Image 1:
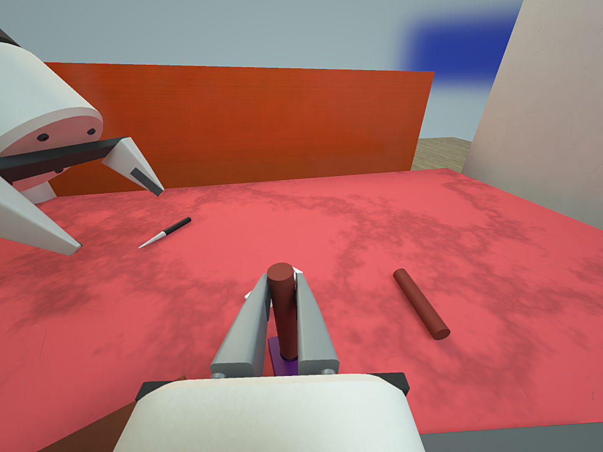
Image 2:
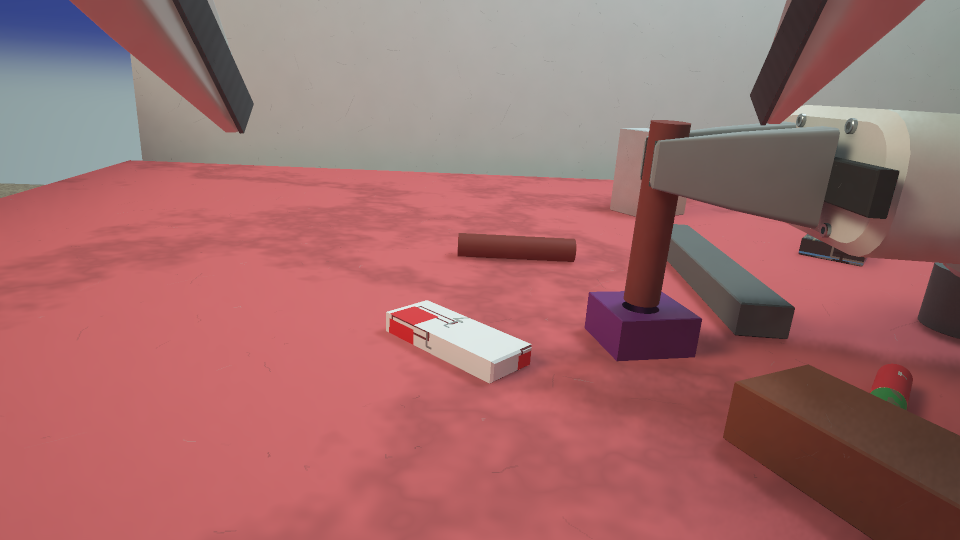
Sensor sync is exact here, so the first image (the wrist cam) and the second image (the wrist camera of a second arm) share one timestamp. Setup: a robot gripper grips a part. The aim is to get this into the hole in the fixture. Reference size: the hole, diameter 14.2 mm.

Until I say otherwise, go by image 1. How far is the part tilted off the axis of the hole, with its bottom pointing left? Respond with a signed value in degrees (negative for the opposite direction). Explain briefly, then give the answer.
Bottom at x=290, y=348
50 mm back along its center line: x=283, y=295
If it were straight, that would be at x=288, y=295
The difference has a component of 4.8 px left
At about 1.84 px/mm, that's 4.8 / 1.84 = 2.6 mm
Its top leans asin(2.6 / 50) = 3° that way, so its bottom points right
So: -3
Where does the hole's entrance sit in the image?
x=290, y=351
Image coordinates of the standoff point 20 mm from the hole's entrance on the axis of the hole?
x=289, y=332
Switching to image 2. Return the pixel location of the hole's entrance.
x=640, y=307
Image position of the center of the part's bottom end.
x=641, y=300
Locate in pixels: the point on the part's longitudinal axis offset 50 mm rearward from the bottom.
x=662, y=172
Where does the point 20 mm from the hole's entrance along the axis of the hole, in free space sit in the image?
x=648, y=257
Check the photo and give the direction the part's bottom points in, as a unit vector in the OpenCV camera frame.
[-0.06, 0.93, 0.35]
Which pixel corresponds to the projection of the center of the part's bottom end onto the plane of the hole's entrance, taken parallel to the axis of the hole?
x=640, y=307
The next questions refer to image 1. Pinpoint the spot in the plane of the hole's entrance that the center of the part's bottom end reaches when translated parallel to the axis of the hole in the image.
x=290, y=351
